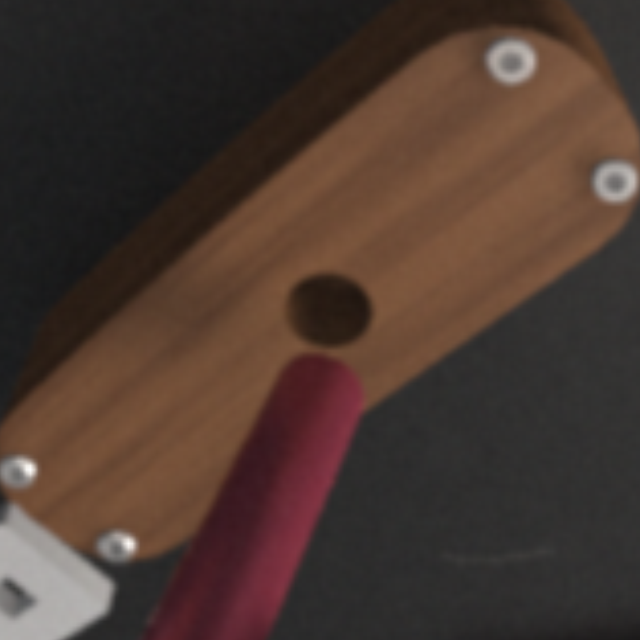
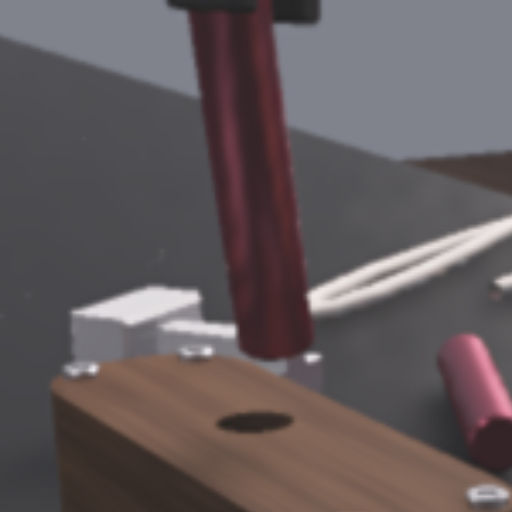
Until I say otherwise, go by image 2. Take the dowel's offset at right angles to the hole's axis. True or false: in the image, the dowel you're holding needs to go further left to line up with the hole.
True
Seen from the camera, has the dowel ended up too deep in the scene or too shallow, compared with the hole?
Too shallow
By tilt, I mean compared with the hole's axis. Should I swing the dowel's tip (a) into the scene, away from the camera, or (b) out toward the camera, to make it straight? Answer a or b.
b
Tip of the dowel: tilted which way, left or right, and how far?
5° to the right
